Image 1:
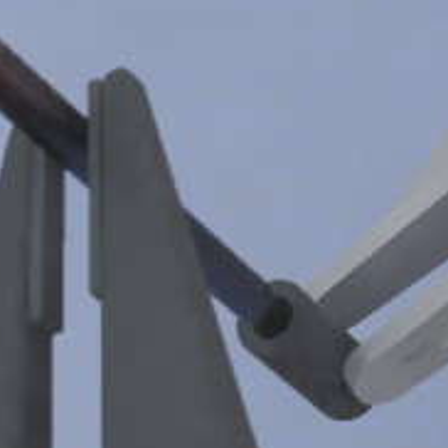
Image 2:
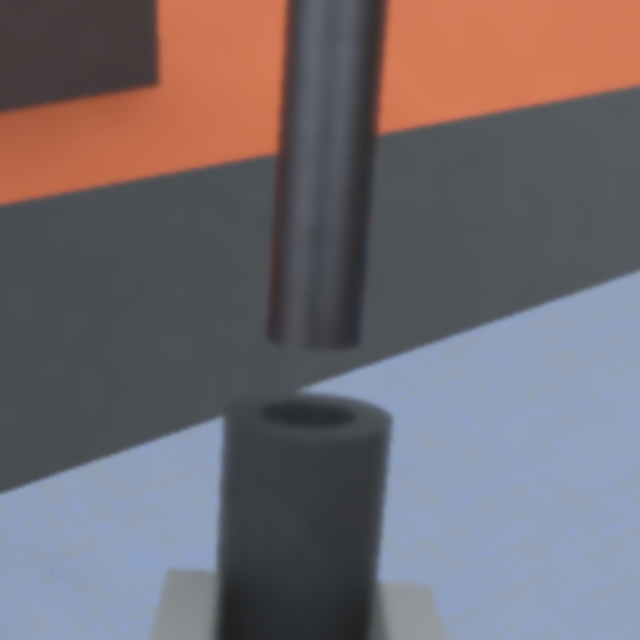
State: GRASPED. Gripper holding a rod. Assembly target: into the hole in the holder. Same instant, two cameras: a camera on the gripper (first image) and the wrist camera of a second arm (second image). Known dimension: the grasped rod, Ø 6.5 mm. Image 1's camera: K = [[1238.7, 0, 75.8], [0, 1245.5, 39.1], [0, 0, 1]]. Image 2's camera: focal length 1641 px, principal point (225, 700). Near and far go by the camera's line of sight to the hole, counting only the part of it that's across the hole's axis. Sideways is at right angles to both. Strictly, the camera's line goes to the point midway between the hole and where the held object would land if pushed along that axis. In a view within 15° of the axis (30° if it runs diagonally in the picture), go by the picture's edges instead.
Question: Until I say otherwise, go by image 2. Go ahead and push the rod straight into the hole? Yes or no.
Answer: Yes. It's lined up and straight, so guide it straight in.
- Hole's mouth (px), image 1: (271, 316)
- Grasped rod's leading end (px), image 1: (252, 300)
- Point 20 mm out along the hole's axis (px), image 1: (195, 249)
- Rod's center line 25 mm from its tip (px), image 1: (152, 211)
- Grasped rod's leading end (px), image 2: (313, 339)
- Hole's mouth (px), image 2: (308, 414)
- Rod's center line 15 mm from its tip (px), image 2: (330, 105)
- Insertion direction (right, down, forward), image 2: [-0.05, 0.90, 0.43]
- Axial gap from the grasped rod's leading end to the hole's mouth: 5.2 mm
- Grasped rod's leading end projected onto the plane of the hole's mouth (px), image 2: (308, 414)
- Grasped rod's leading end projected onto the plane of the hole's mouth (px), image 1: (271, 316)
